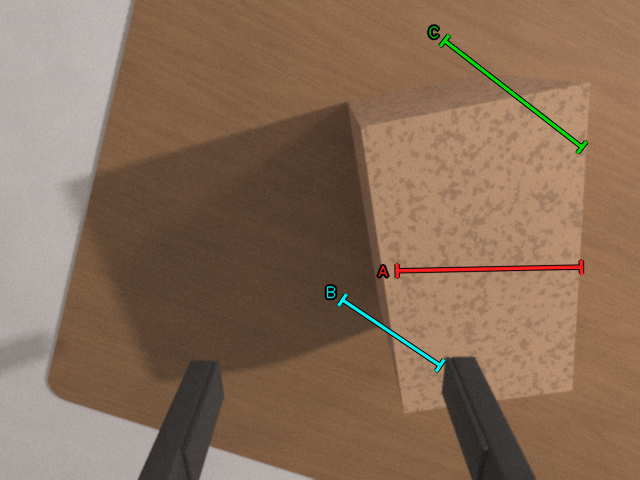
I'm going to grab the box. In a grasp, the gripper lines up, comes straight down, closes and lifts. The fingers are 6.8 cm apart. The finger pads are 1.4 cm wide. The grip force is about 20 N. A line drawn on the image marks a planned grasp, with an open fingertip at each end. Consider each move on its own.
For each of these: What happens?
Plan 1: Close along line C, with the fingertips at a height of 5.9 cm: It slips out as the fingers close.
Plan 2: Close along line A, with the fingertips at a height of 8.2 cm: A finger hits the box on the way in.
